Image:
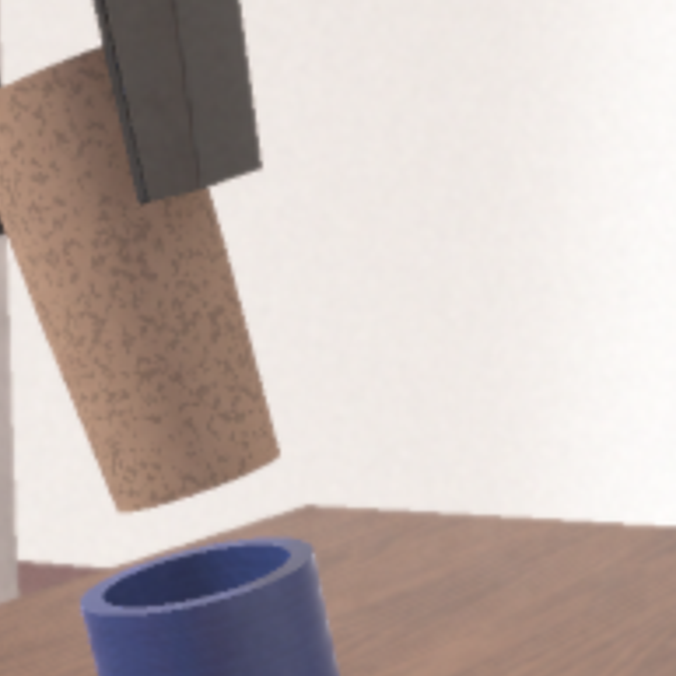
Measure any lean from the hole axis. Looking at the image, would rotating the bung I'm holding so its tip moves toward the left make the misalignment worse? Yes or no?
No
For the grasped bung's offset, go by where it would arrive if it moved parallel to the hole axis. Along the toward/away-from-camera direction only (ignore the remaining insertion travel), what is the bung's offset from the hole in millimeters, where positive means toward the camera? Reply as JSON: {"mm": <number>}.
{"mm": 5.3}
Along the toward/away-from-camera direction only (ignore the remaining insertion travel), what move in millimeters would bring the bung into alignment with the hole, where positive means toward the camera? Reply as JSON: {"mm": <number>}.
{"mm": -5.3}
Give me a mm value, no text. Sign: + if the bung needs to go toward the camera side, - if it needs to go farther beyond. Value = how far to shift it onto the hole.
-5.3
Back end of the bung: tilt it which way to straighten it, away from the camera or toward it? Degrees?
Toward the camera, 4°
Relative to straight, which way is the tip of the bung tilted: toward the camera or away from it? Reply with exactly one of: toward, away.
toward
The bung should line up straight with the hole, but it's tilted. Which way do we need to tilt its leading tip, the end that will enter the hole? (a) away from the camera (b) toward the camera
a
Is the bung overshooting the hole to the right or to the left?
right
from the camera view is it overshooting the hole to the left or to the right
to the right
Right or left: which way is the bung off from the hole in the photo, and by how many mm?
Right, 2.2 mm
